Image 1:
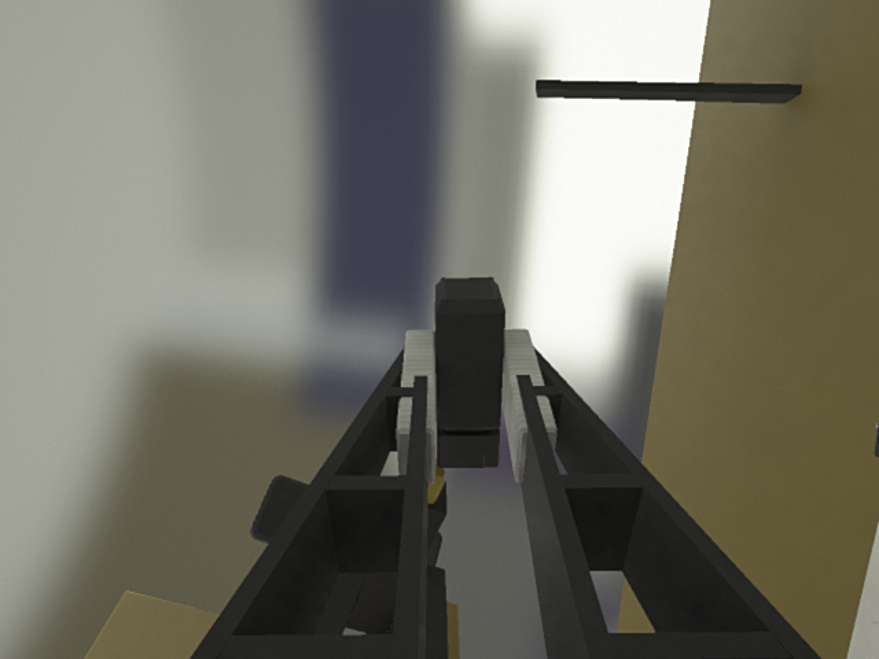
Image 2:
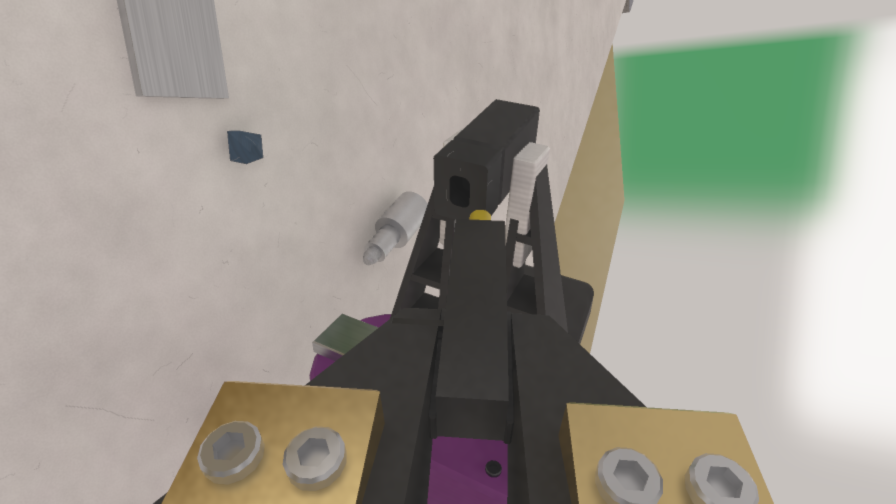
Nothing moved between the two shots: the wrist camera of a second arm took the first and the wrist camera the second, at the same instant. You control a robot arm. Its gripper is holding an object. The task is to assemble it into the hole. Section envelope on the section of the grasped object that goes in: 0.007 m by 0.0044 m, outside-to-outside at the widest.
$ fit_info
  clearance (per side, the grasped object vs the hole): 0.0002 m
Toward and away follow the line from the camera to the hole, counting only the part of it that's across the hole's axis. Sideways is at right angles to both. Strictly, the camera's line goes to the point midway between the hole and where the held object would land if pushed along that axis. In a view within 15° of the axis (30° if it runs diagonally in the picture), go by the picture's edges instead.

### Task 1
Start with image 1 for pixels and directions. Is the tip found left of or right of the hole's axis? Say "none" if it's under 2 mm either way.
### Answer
Left
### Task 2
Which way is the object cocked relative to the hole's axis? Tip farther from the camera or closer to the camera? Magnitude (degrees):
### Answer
Farther, 1 deg
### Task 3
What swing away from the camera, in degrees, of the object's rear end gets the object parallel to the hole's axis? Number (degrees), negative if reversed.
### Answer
1
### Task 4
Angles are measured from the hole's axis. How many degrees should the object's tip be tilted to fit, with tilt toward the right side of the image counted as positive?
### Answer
-22°
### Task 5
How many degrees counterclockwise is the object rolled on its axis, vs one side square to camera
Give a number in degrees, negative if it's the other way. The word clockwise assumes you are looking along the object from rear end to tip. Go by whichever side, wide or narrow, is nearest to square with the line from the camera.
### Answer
-16
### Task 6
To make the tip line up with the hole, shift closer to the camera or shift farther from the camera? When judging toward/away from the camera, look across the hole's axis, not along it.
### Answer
Farther
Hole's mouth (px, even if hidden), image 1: (466, 444)
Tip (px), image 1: (437, 467)
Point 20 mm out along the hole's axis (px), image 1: (465, 517)
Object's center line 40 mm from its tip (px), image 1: (375, 596)
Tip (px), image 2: (480, 220)
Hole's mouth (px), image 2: (459, 191)
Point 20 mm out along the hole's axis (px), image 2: (412, 243)
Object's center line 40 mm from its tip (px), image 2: (472, 380)
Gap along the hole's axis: 3 mm
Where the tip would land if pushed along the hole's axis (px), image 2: (485, 213)
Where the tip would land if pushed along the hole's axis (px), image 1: (437, 456)
